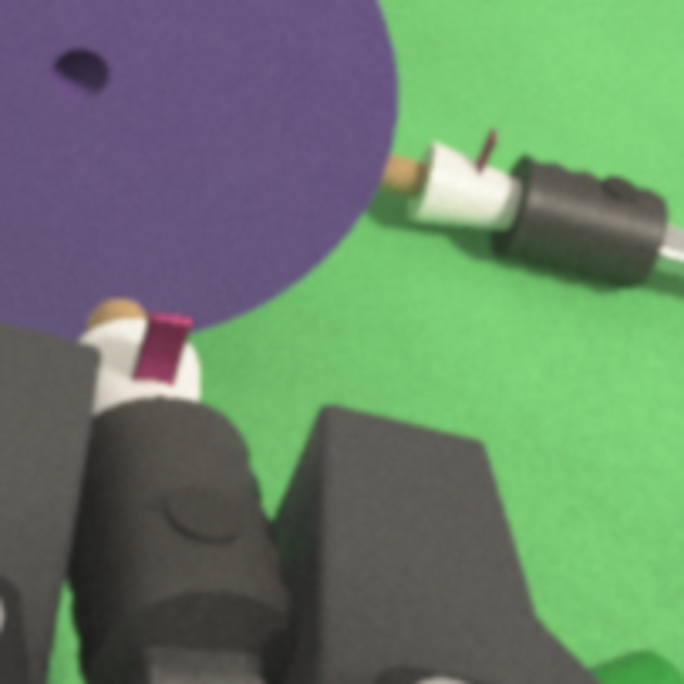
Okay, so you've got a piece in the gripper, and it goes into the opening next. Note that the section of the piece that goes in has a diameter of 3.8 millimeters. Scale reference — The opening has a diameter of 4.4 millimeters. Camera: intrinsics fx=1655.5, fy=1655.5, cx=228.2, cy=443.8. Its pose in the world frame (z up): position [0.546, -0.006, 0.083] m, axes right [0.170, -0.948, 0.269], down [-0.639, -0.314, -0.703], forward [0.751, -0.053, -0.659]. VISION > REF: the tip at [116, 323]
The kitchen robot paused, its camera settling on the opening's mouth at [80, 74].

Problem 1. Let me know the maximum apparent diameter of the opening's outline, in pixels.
59 px
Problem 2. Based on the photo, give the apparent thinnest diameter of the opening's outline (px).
50 px
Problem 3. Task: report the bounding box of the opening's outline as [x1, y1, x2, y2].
[50, 48, 109, 99]
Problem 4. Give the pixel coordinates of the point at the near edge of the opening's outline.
[77, 48]
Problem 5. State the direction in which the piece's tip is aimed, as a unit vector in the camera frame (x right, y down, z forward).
[-0.17, -0.59, 0.79]
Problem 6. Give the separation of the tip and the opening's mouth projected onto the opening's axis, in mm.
26 mm
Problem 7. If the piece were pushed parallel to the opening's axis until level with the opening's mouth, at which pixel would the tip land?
[94, 100]
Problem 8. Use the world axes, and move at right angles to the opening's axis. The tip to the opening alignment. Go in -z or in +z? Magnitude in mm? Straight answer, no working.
+z, 2 mm
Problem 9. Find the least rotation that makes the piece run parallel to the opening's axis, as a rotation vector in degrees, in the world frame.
[3, -8, -1]
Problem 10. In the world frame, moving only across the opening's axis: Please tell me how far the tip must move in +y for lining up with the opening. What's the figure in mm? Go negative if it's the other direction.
1
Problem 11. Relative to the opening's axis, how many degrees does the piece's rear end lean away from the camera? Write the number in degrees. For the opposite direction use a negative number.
-8
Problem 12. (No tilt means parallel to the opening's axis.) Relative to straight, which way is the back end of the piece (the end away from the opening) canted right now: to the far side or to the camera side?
Camera side
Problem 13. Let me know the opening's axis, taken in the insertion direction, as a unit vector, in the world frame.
[0.96, 0.29, 0.00]
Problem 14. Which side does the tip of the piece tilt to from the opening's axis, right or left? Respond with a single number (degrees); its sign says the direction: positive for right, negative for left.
-4
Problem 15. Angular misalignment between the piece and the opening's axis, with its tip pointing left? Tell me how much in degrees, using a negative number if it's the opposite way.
4
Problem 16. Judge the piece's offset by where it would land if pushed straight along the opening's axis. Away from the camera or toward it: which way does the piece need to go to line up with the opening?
toward
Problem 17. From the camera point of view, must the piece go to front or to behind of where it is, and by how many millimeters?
To front, 2 mm
